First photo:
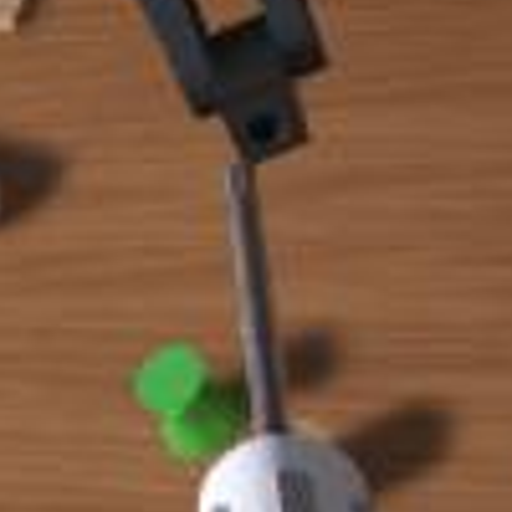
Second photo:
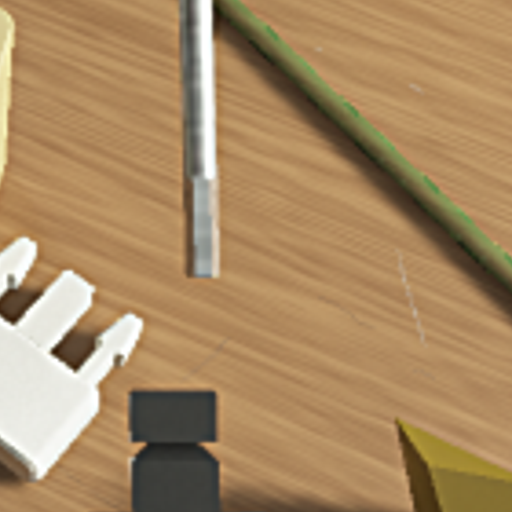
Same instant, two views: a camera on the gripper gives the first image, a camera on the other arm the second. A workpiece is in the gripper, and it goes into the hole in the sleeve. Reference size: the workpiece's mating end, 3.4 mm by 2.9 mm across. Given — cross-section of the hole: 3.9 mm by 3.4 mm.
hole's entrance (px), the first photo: (266, 130)
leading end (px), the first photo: (240, 172)
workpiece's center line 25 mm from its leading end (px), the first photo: (253, 269)
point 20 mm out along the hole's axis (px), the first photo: (283, 215)
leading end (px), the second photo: (202, 278)
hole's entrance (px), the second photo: (170, 389)
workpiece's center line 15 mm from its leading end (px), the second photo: (198, 127)
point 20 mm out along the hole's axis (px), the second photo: (165, 190)
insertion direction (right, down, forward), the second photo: [0.01, 0.99, -0.17]
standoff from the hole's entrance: 10.9 mm
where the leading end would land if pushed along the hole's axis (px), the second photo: (206, 389)
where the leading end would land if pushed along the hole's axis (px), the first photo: (232, 127)
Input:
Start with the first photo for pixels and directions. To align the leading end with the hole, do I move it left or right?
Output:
right
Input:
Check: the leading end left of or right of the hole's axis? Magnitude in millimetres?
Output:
3.7 mm left
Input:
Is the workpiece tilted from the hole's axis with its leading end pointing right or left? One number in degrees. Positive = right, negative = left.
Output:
+1
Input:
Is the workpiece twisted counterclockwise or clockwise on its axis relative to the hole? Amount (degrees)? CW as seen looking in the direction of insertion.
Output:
Unclear from this view: somewhere between 30° clockwise and 16° counterclockwise. A closer look or another angle would help.
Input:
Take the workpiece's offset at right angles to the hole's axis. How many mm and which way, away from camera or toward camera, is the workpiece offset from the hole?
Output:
1.2 mm toward the camera.
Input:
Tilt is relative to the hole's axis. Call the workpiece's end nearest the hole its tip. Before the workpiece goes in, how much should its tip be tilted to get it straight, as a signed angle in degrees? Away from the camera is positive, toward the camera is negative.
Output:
-6°
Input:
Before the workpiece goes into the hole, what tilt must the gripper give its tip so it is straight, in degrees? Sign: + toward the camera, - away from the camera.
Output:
+6°
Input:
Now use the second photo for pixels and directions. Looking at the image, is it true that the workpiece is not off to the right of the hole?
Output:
No
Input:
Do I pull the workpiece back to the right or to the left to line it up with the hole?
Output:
left
